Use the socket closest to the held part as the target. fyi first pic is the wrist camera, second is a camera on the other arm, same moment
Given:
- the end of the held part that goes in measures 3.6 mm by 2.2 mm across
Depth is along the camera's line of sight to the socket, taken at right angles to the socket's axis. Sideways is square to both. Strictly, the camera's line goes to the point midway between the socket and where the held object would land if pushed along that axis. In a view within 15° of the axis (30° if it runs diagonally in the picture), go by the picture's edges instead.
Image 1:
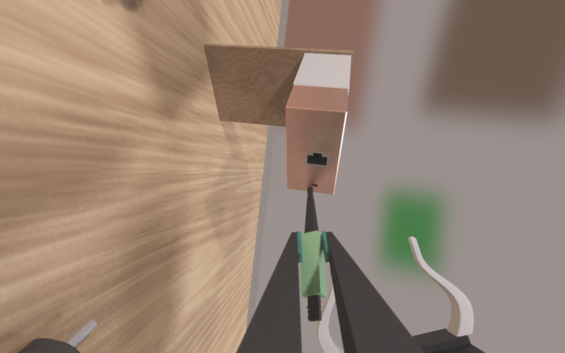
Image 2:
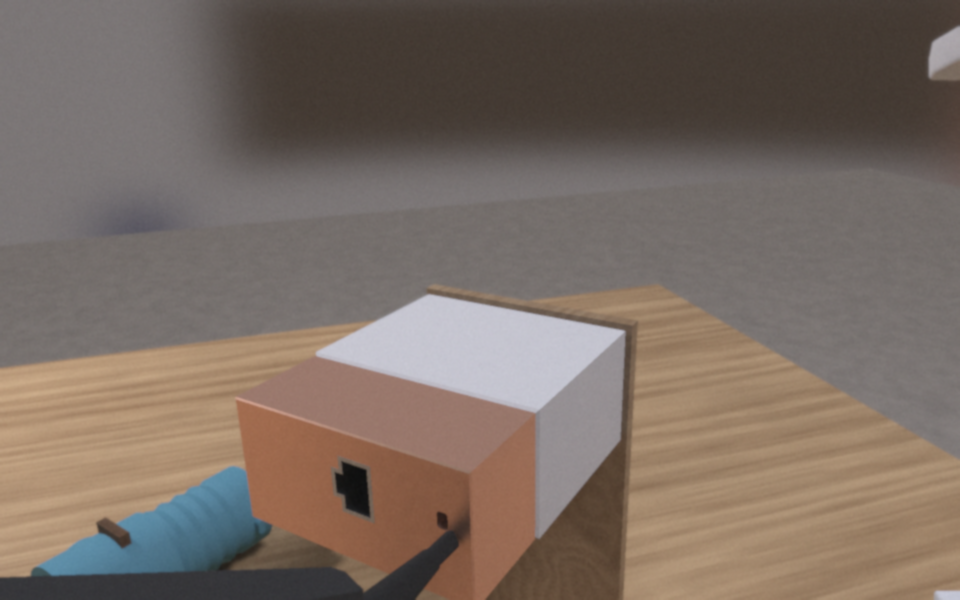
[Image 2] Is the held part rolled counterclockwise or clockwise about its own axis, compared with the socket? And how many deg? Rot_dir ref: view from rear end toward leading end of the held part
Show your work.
Across its leading end, its midline runs from (448, 530) to (455, 547)
Matched to the socket, that would run from (452, 530) to (451, 547)
So it's rolled about 27° counterclockwise
Answer: counterclockwise, 27°
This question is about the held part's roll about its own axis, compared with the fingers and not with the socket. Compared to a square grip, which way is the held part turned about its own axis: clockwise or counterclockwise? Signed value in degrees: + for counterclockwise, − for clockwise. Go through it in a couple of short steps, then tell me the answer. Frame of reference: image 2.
Across its leading end, its midline runs from (448, 530) to (455, 547)
Square in the fingers, that would run from (452, 530) to (451, 547)
So it's rolled about 27° counterclockwise
Answer: 27
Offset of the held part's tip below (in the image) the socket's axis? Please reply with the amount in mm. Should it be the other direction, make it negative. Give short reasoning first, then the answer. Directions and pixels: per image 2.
Leading end at (452, 539), socket at (442, 520)
Gap along the axis ≈ 0.4 mm
Pushed straight in, it lands at (453, 537)
Its miss has a component of 19.9 px down in the image
Scale that way ≈ 5.25 px/mm
Offset = 19.9 / 5.25 = 3.8 mm
Answer: 3.8
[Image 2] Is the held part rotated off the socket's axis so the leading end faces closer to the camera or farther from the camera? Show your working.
If it were straight, the held part would be seen about 49° from end-on
It's seen about 38° from end-on
Its rear end leans 49 - 38 = 11° closer to the camera, so its leading end points farther from the camera
Answer: farther
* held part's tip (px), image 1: (310, 187)
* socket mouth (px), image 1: (314, 185)
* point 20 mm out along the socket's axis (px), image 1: (311, 208)
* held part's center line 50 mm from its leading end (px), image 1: (312, 259)
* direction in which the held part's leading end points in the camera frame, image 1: [0.03, -0.77, 0.64]
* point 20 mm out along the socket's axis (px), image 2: (377, 582)
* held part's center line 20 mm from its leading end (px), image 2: (397, 591)
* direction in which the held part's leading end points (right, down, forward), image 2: [0.43, -0.16, 0.89]
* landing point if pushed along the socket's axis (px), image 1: (310, 187)
